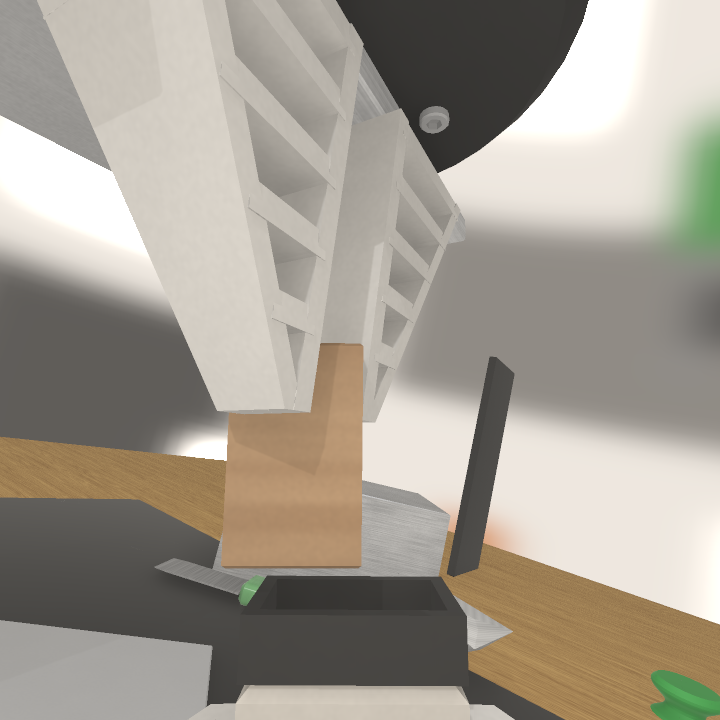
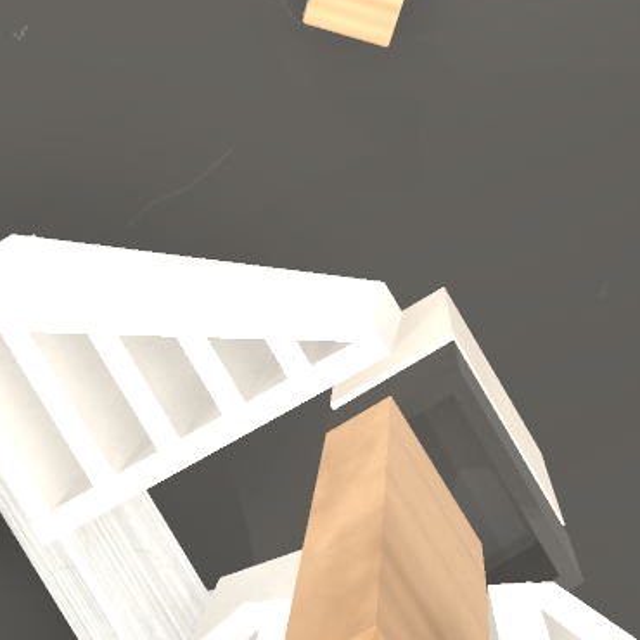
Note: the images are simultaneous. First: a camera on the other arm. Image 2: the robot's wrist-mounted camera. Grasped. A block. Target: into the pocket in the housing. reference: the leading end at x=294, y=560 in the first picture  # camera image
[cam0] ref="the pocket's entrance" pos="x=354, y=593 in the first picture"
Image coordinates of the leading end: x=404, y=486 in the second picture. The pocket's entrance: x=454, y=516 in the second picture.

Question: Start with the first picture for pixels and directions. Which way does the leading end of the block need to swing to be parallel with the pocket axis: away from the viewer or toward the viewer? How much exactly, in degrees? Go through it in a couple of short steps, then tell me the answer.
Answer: If it were straight, the block would be seen about 77° from end-on
It's seen about 75° from end-on
Its tail end leans 77 - 75 = 2° toward the viewer, so its leading end points away from the viewer
Answer: toward, 2°
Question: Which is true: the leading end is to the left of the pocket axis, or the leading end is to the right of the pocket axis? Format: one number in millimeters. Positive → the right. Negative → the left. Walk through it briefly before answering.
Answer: Leading end at x=294, y=560, pocket at x=354, y=593
Gap along the axis ≈ 4.0 mm
Pushed straight in, it lands at x=293, y=596
Its miss has a component of 60.4 px to the left
Scale that way ≈ 8.22 px/mm
Offset = 60.4 / 8.22 = 7.3 mm
Answer: -7.3
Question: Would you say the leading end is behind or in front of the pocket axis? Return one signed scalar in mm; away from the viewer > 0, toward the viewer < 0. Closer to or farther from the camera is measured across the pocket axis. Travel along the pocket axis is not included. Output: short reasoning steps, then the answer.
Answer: The first picture: leading end at x=294, y=560, pocket at x=354, y=593
The second picture: leading end at x=404, y=486, pocket at x=454, y=516
Let g be the gap along the axis, d the offset away from the first picture's camera, and s the offset to the right in the first picture
s ≈ -7.3 mm
In the first picture it looks 3.5 mm out along the axis: 0.96 g + 0.28 d + 0.02 s = 3.5
In the second picture it looks -4.2 mm across the axis (right is positive): 0.89 d + 0.45 s = -4.2
Solving: g = 4.1 mm, d = -1.0 mm
Answer: -1.0
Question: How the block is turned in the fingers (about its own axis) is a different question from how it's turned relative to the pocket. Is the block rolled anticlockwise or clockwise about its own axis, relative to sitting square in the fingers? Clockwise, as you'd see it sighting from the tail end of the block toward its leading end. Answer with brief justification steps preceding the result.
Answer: Across its leading end, its midline runs from x=228, y=560 to x=360, y=561
Square in the fingers, that would run from x=244, y=552 to x=352, y=571
So it's rolled about 29° anticlockwise
Answer: anticlockwise
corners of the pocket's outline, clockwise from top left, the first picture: x=277, y=579, x=430, y=580, x=447, y=610, x=259, y=609
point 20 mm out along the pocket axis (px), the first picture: x=355, y=429
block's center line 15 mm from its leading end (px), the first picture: x=298, y=436
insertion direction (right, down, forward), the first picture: [-0.01, 0.98, -0.18]
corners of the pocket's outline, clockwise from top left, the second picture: x=347, y=455, x=452, y=393, x=559, y=576, x=456, y=637
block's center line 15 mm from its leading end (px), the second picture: x=400, y=616
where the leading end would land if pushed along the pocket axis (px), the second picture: x=403, y=460
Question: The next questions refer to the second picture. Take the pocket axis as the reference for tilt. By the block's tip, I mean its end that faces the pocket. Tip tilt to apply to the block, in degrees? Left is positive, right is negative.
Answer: +2°
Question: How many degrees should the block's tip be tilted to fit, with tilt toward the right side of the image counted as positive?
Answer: -2°
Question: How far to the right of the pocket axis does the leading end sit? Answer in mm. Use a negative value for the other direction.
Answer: -4.5
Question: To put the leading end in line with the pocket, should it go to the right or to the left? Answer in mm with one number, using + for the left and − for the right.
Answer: -4.5
